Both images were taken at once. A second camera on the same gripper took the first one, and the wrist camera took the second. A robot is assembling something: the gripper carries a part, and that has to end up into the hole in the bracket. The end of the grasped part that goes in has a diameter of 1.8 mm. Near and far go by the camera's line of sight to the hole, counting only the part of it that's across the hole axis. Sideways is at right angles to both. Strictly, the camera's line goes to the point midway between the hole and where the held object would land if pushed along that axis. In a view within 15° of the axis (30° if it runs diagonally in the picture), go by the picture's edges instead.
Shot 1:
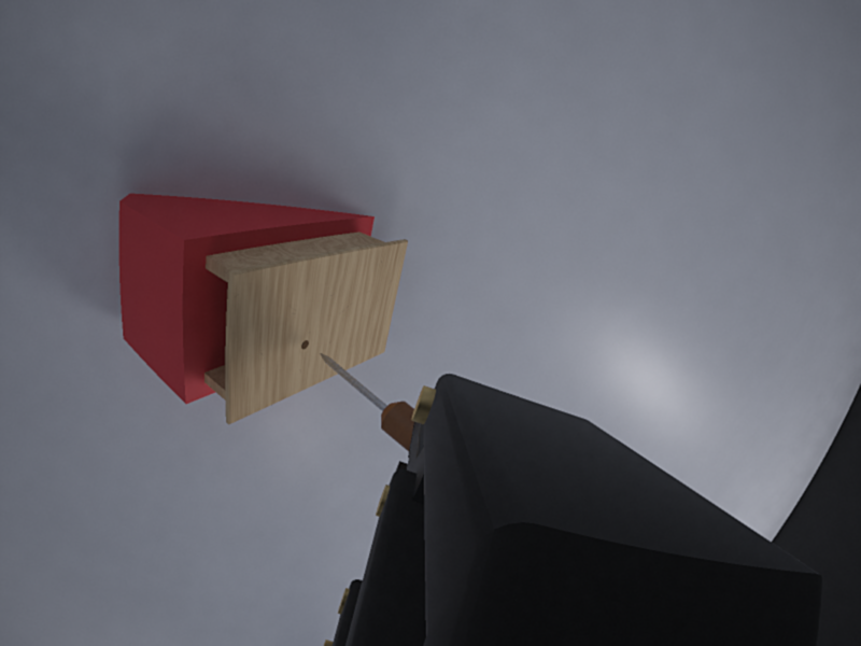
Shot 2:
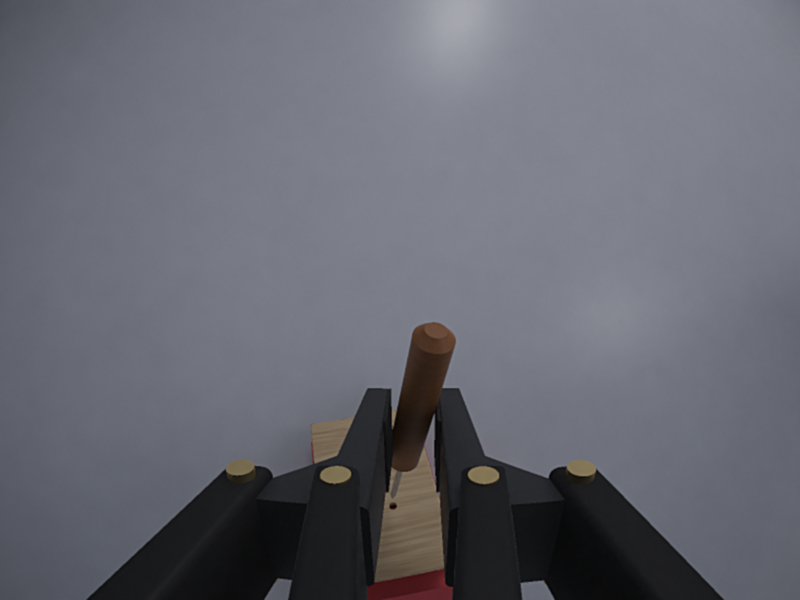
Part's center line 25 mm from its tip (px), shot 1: [393, 415]
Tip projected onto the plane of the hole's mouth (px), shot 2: [392, 504]
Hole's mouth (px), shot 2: [393, 505]
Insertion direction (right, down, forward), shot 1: [-0.82, -0.39, 0.42]
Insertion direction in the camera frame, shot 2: [0.03, 0.78, 0.63]
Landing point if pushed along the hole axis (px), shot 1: [306, 344]
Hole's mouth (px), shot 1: [305, 344]
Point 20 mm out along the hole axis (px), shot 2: [389, 477]
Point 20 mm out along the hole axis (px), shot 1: [364, 380]

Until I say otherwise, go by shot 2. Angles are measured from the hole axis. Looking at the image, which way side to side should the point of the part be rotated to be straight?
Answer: Right
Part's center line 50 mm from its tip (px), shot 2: [418, 401]
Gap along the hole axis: 5.1 mm
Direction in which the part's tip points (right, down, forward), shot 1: [-0.76, -0.53, 0.37]
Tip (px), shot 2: [392, 498]

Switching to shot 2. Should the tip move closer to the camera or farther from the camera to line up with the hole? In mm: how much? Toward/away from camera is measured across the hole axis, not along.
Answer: Closer, 0.4 mm
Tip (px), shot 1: [320, 353]
